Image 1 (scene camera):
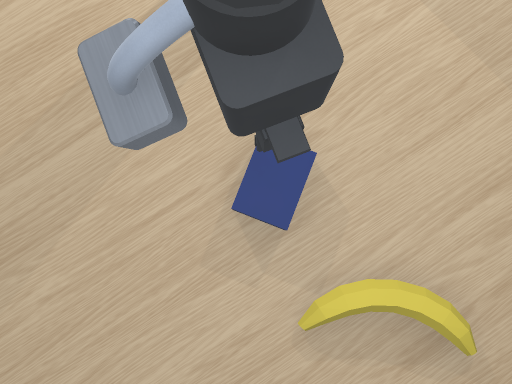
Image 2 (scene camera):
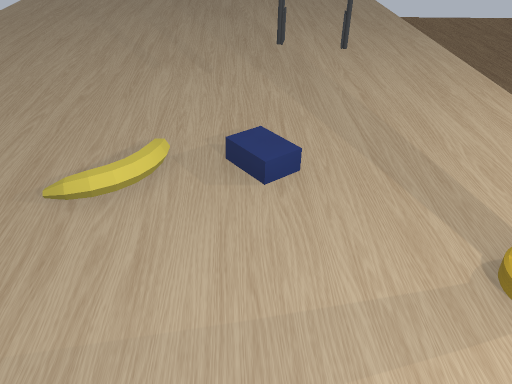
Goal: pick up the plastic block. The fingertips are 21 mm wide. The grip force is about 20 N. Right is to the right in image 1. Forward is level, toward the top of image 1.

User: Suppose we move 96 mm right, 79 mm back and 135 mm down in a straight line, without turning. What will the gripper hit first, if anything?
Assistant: Nothing
